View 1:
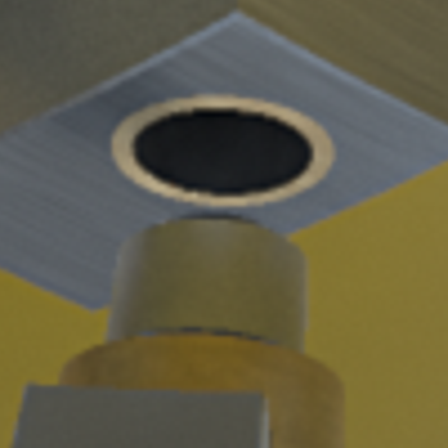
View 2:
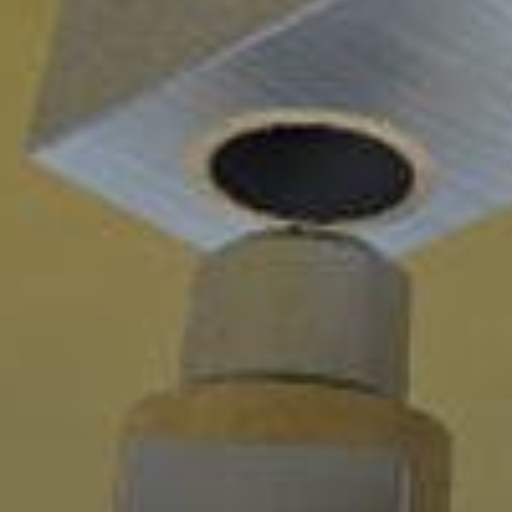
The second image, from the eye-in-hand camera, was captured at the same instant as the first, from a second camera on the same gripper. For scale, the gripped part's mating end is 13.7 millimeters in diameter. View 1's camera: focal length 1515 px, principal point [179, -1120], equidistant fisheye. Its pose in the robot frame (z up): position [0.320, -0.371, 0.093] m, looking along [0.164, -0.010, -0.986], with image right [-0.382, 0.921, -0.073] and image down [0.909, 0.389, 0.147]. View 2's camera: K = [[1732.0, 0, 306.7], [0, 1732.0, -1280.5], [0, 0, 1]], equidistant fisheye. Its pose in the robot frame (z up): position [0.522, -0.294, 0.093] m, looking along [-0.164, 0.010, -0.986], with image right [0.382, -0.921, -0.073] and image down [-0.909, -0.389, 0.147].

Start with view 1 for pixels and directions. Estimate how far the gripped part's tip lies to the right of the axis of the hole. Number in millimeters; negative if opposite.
0

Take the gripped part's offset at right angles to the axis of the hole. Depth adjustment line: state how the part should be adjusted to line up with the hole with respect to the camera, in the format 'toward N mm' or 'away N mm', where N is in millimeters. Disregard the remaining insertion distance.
toward 1 mm

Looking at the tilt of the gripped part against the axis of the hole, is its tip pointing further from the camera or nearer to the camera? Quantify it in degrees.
3° further
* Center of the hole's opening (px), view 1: [222, 153]
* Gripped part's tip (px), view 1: [213, 244]
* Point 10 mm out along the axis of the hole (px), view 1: [214, 255]
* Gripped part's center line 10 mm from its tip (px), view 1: [204, 349]
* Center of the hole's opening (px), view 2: [311, 175]
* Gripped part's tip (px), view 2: [304, 258]
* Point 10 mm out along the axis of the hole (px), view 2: [299, 291]
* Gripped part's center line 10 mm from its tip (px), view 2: [292, 386]
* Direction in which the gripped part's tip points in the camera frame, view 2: [0.07, -0.19, 0.98]
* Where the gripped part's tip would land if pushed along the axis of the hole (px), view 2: [313, 164]
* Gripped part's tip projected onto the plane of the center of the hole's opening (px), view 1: [219, 162]
